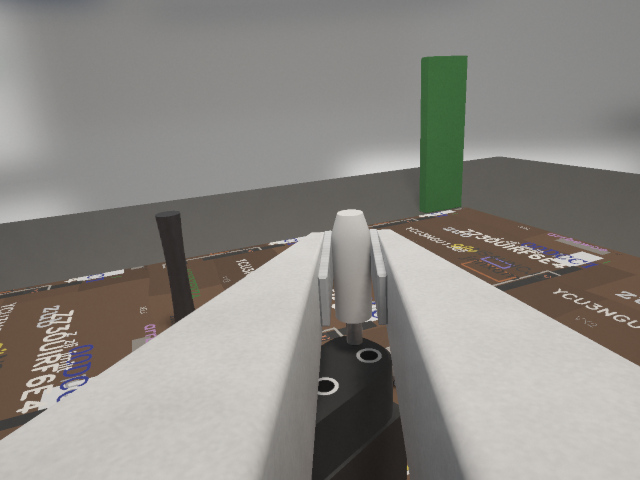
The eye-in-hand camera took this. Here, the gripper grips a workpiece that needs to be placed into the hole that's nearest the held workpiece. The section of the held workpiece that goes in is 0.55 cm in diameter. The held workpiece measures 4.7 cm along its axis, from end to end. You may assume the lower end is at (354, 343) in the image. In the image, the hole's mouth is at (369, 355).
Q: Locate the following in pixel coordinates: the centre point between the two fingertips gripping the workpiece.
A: (351, 249)
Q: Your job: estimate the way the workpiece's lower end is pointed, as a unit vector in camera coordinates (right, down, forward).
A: [0.06, 0.95, 0.31]
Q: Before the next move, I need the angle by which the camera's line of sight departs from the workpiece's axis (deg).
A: 58.4°
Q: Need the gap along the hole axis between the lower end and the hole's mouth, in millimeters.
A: 1.6 mm
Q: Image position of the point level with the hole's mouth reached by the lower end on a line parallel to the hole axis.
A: (354, 347)
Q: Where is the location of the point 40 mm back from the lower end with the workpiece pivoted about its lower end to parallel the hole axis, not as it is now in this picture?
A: (350, 233)
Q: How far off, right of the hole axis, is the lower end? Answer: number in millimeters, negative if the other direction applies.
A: -4.7
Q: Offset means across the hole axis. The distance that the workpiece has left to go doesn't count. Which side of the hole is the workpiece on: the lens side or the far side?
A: the far side
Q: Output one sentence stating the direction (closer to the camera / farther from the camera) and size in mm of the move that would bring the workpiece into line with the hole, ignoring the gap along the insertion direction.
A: Move it 5.3 mm closer to the camera.
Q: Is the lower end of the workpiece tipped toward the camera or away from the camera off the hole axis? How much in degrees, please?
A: 0.0°
